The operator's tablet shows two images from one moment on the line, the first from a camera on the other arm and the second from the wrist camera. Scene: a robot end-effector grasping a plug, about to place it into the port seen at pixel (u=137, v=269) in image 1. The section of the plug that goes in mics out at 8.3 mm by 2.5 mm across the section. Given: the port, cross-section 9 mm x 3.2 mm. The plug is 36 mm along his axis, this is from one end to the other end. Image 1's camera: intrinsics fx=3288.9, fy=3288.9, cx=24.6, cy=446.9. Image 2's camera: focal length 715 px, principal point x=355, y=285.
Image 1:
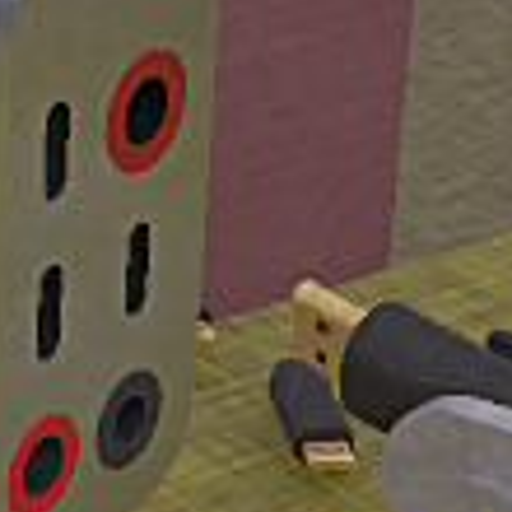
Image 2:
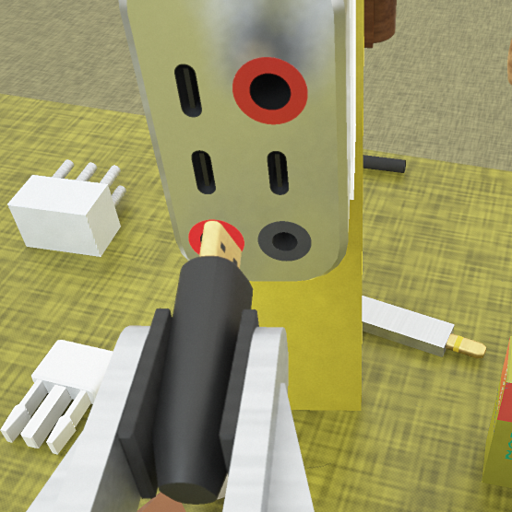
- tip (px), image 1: x=299, y=316
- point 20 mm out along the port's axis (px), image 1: x=322, y=338
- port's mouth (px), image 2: x=278, y=173
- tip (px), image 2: x=223, y=238
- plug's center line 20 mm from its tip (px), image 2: x=206, y=363
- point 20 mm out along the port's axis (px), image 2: x=265, y=255
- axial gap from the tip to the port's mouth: 21 mm
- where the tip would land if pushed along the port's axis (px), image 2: x=242, y=151
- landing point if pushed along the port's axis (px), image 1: x=101, y=243

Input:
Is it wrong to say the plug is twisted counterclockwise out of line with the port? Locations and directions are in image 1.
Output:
No

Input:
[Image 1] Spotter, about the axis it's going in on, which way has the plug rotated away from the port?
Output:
Counterclockwise

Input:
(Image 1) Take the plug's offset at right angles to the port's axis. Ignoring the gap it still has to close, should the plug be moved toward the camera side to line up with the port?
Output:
No

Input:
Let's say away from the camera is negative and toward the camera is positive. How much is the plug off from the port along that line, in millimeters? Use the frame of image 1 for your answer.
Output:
+7 mm

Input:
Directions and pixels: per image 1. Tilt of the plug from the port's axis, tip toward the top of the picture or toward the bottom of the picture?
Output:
up

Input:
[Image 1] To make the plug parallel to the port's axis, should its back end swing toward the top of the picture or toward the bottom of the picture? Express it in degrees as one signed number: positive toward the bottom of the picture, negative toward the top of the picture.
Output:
-8

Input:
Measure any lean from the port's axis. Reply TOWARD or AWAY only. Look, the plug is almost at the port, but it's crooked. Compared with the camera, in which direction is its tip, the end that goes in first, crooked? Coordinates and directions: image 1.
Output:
TOWARD

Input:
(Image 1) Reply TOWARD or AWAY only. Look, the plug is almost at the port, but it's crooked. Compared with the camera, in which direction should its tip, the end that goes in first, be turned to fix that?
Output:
AWAY

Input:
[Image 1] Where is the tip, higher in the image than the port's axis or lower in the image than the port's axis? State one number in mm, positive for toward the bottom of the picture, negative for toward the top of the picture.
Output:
-1

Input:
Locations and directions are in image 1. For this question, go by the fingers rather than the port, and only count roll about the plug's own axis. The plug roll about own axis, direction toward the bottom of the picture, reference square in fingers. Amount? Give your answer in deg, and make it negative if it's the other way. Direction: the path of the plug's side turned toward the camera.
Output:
18

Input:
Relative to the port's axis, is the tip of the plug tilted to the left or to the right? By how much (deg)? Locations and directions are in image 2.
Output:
left, 3°

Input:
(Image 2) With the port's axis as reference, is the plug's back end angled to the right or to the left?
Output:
right
